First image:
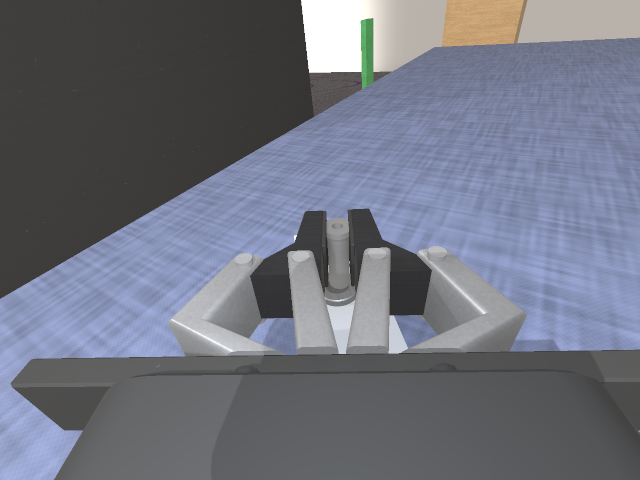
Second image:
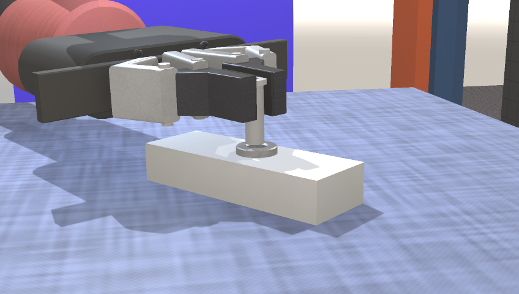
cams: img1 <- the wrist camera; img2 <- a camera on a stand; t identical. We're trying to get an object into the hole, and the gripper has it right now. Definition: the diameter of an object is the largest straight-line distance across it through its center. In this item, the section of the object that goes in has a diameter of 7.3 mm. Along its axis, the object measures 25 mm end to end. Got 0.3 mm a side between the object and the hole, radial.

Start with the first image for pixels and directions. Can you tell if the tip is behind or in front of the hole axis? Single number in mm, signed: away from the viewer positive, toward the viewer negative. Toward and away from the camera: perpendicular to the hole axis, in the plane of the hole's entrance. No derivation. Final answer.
0.0
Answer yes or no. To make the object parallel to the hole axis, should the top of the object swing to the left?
Yes
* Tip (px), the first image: (339, 282)
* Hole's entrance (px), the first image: (337, 284)
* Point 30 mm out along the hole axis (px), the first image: (331, 217)
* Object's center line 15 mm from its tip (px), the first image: (338, 250)
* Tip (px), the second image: (254, 142)
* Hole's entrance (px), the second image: (256, 145)
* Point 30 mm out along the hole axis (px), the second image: (256, 67)
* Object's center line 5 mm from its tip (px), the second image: (254, 129)
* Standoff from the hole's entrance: 1.2 mm
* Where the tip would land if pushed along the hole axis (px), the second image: (255, 145)
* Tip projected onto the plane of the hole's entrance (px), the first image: (339, 284)
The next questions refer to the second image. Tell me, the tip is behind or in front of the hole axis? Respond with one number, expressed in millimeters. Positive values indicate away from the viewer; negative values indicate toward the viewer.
-0.6
